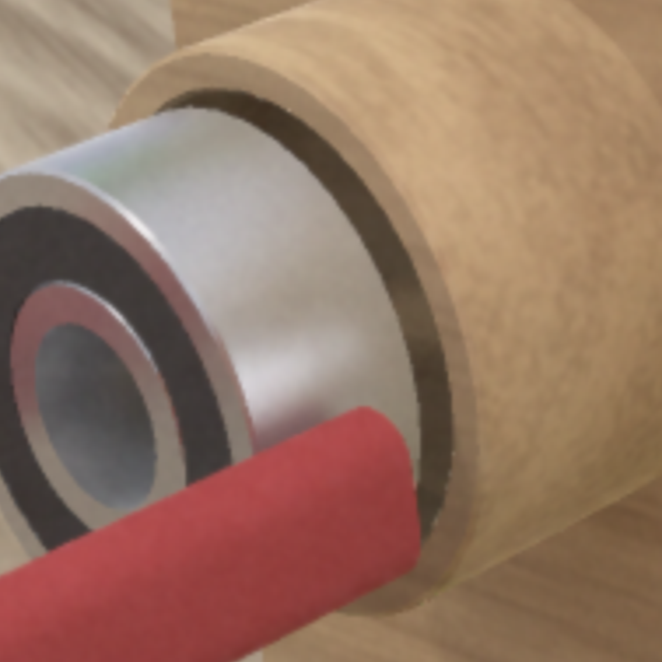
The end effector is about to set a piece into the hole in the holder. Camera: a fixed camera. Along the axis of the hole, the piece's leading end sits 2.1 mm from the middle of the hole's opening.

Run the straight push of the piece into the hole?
Yes. It's lined up and straight, so guide it straight in.
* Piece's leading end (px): [249, 347]
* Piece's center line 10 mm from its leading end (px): [125, 403]
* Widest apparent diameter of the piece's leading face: 502 px
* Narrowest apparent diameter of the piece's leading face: 279 px
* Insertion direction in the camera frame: [0.70, -0.26, 0.66]
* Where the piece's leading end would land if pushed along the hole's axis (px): [275, 336]
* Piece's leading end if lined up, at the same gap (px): [249, 347]
